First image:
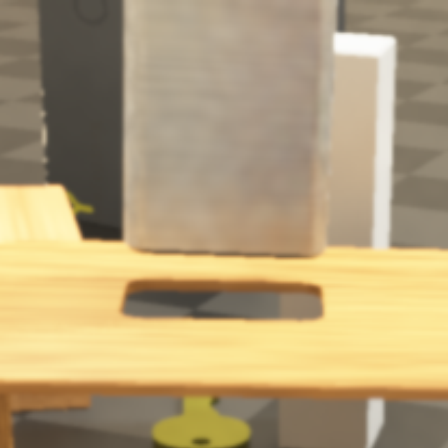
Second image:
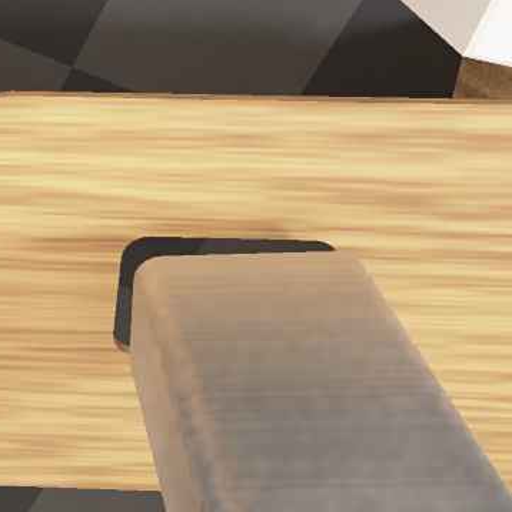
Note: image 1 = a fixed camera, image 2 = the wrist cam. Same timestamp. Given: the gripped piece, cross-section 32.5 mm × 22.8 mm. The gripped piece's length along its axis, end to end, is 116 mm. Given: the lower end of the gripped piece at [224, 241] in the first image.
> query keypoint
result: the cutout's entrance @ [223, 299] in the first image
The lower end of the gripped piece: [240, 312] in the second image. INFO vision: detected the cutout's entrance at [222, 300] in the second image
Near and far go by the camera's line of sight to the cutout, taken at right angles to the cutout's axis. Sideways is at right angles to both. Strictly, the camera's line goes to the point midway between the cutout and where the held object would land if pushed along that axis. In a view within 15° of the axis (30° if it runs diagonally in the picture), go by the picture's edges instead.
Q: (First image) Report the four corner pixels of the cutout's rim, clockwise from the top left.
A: [127, 277], [322, 282], [325, 322], [117, 318]
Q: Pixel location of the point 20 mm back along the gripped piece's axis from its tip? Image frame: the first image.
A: [227, 120]
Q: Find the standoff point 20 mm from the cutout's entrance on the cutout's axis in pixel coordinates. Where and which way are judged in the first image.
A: [223, 180]
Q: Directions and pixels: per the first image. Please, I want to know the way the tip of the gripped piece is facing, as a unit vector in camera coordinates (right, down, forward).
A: [-0.08, 0.92, 0.39]
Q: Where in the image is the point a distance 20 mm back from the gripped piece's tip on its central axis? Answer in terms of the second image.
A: [283, 411]
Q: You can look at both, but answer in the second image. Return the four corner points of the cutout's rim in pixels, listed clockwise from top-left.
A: [123, 235], [343, 241], [316, 360], [110, 354]
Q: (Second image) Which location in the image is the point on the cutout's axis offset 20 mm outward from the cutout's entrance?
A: [256, 390]
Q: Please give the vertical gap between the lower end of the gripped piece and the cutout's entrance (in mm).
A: 8.7
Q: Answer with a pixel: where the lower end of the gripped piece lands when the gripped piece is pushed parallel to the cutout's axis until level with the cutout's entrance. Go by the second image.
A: [227, 276]
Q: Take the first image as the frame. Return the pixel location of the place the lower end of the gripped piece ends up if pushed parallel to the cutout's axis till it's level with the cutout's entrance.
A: [225, 291]
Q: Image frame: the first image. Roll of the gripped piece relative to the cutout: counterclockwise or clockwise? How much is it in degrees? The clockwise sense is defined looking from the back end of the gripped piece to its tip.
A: 2.8° counterclockwise
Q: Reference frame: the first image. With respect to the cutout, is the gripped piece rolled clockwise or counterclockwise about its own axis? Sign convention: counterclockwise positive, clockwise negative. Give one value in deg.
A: 2.8
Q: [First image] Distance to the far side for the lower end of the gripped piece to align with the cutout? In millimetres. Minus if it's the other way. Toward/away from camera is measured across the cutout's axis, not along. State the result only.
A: -4.5
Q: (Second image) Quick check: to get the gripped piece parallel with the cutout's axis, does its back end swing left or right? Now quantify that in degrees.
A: 1.3° left
